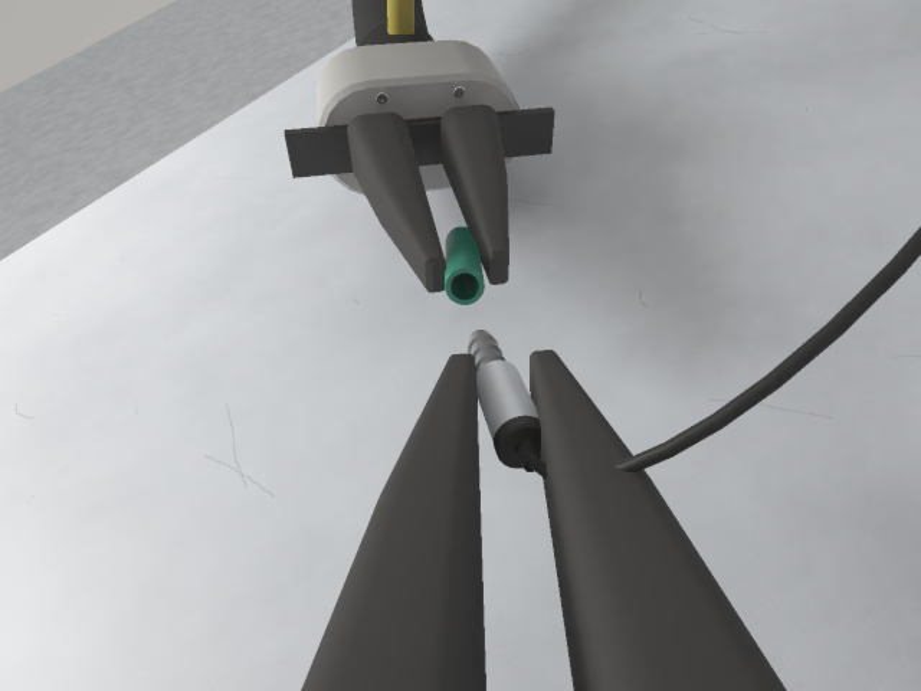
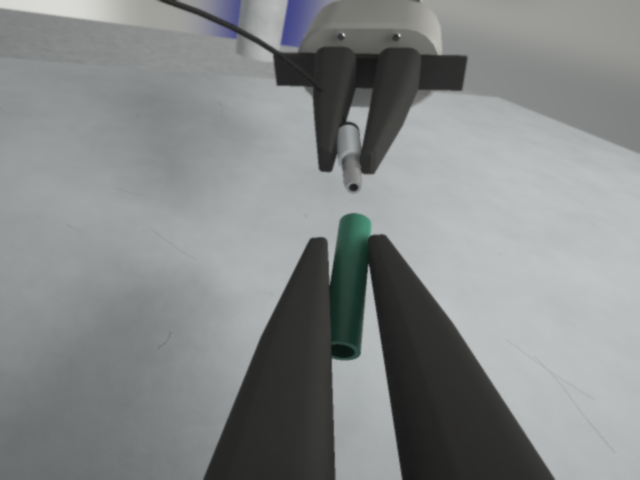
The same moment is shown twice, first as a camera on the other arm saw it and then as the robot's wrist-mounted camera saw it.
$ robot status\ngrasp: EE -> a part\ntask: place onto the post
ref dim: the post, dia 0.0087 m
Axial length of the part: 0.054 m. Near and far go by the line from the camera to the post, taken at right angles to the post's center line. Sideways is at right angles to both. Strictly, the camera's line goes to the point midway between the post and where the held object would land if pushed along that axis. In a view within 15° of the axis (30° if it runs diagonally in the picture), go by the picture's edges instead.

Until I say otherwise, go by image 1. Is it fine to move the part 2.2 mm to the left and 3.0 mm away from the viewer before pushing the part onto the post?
No. Tilt the part's rear end 6° to the left and 9° toward the viewer, pivoting on its leading end. Then make that move, and push it straight on.
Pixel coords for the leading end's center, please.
(464,286)
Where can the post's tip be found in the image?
(479,340)
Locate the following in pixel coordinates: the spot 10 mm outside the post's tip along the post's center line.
(472,323)
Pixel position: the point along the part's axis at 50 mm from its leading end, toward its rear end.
(461,245)
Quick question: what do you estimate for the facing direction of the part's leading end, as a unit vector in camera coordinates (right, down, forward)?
[0.03, 0.40, -0.92]
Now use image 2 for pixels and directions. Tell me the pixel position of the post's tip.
(353,187)
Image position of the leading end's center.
(355,223)
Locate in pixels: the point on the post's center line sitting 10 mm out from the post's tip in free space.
(355,201)
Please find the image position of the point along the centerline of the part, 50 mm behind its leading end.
(341,339)
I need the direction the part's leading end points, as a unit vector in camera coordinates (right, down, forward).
[0.13, -0.75, 0.65]
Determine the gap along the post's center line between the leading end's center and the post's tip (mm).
28.3 mm
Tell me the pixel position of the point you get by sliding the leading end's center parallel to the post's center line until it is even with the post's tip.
(350,181)
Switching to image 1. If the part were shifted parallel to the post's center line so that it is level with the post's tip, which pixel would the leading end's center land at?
(483,328)
